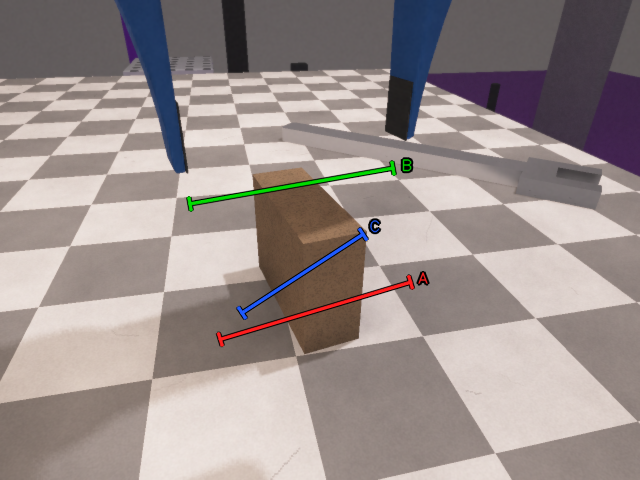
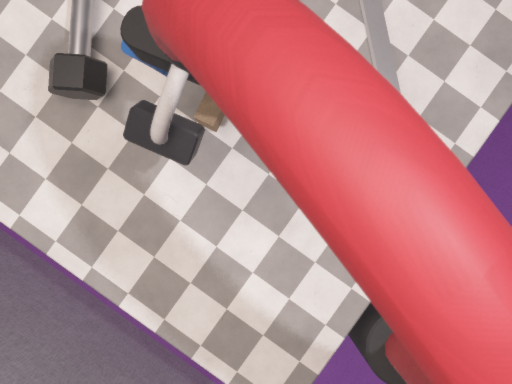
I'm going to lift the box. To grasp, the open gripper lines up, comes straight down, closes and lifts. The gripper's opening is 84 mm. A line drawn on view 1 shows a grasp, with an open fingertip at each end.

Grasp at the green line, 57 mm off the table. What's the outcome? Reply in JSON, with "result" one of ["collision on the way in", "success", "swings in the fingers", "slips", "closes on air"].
{"result": "closes on air"}

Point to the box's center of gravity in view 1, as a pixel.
[302, 252]
